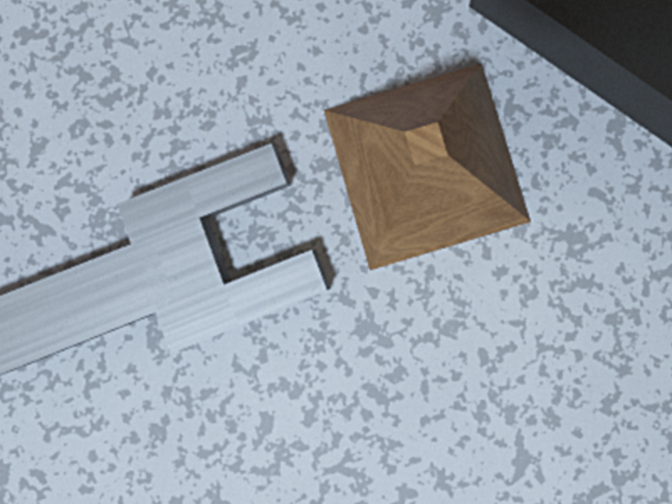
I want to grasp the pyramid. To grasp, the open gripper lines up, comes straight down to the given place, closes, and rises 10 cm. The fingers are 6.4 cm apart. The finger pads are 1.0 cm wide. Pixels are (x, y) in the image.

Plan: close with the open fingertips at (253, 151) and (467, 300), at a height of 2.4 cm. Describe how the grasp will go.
A finger catches its edge, and pushes it aside.
